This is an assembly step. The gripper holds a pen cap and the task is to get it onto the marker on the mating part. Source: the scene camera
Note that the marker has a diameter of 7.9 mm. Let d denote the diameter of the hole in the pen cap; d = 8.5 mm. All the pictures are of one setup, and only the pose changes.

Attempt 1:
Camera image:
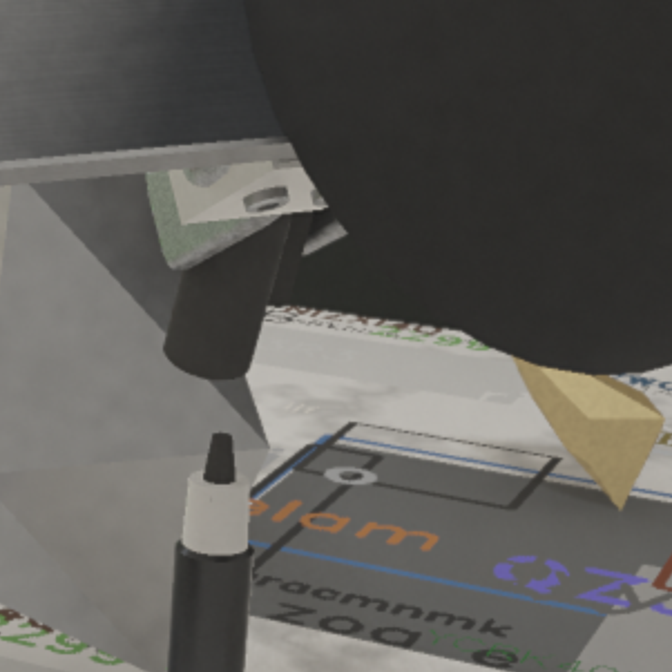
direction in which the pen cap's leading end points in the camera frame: [-0.14, 0.82, 0.56]
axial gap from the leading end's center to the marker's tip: 8.6 mm

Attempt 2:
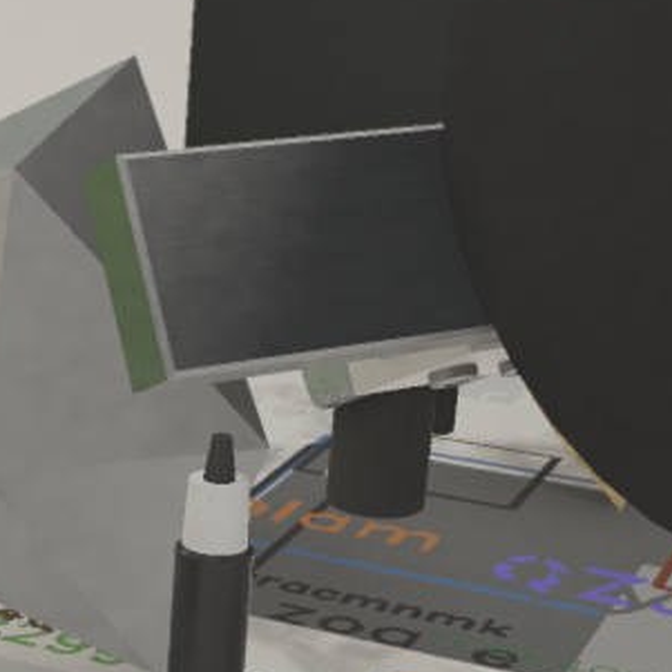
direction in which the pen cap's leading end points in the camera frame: [-0.02, 0.95, 0.32]
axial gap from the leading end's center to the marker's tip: 0.2 mm

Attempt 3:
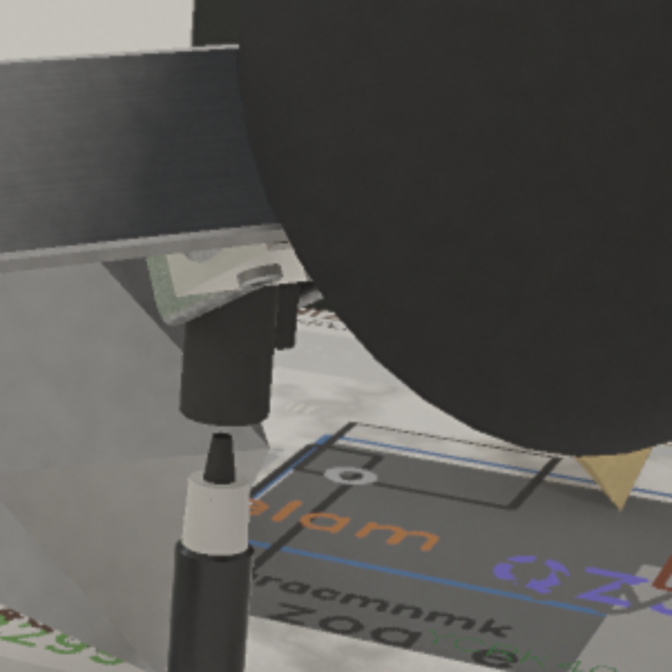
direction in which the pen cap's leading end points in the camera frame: [-0.01, 0.95, 0.32]
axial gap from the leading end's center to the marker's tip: 2.7 mm

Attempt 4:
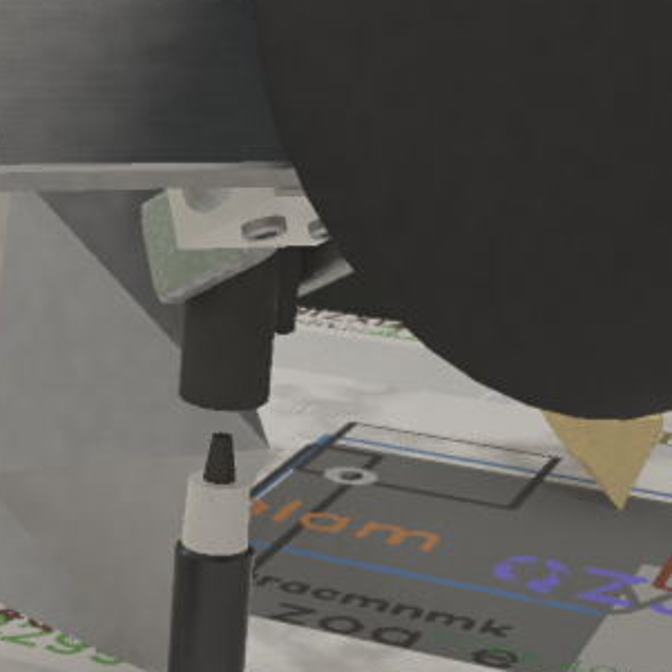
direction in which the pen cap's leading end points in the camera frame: [-0.02, 0.95, 0.32]
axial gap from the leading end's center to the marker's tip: 4.6 mm

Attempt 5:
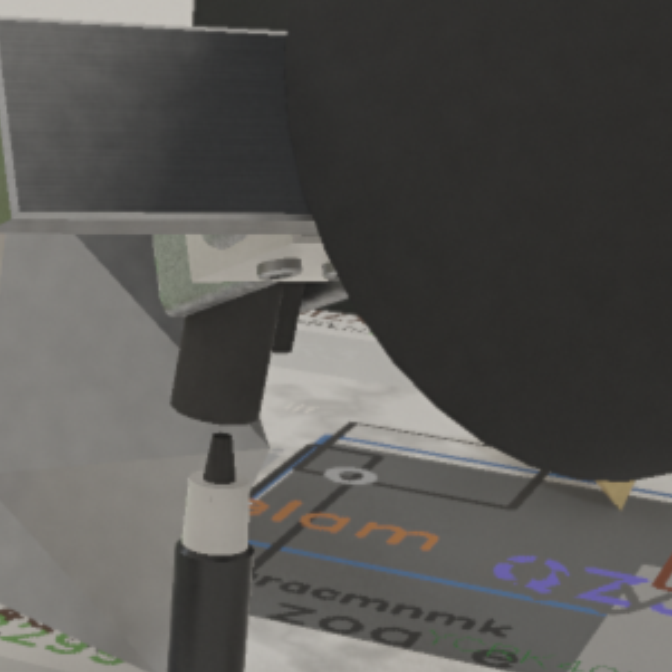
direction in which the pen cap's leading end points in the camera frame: [-0.12, 0.94, 0.32]
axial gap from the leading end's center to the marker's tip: 3.2 mm

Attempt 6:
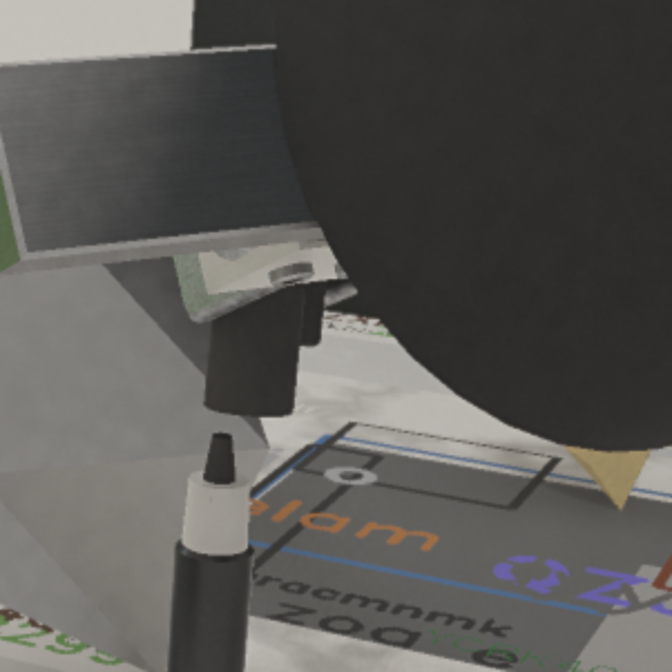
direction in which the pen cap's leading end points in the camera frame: [-0.06, 0.98, 0.18]
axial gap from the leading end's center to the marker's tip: 3.2 mm

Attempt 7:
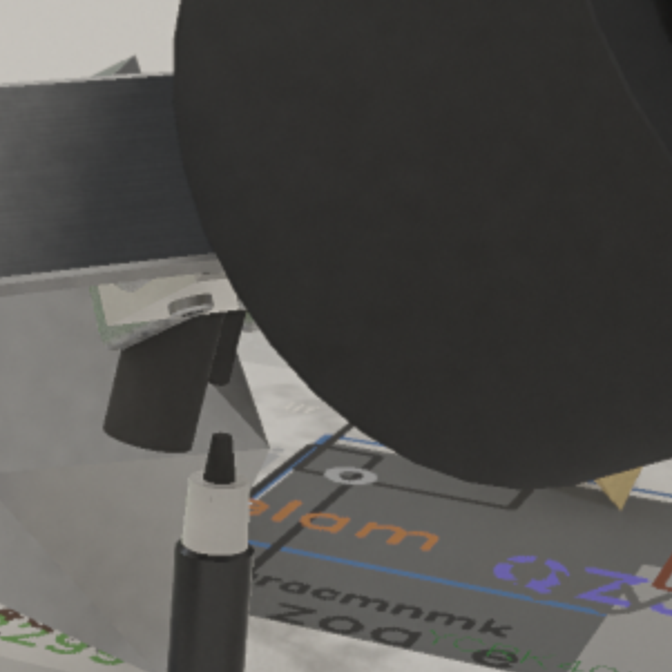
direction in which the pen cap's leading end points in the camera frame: [-0.20, 0.95, 0.23]
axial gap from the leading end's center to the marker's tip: 1.2 mm

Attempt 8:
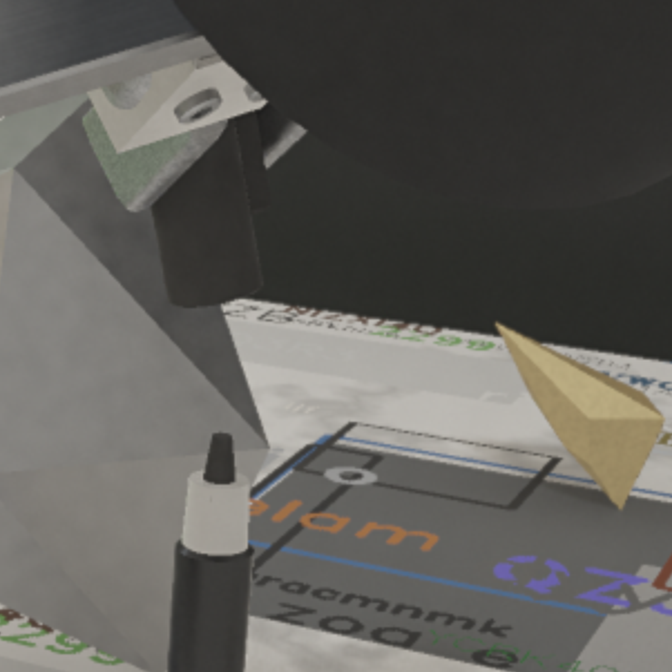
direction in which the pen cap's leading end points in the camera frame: [0.21, 0.94, 0.27]
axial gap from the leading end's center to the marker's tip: 20.3 mm
